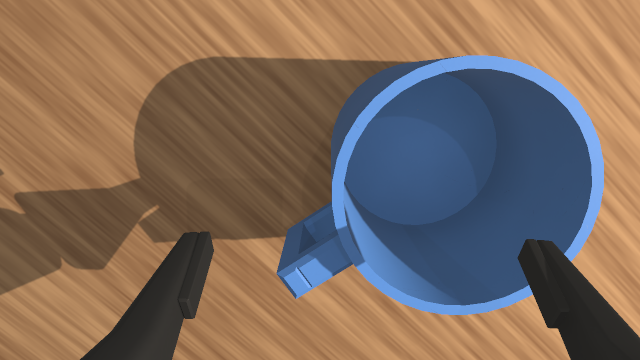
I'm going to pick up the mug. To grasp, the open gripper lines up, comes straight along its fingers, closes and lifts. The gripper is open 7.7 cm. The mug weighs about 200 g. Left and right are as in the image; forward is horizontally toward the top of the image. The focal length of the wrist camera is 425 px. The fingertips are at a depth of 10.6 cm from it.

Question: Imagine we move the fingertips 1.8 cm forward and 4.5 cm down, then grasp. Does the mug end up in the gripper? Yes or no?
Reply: Yes

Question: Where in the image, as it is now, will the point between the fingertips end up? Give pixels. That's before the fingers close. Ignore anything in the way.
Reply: (357, 142)

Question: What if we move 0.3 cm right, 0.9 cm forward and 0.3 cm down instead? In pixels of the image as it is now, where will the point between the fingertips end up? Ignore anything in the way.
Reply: (379, 204)
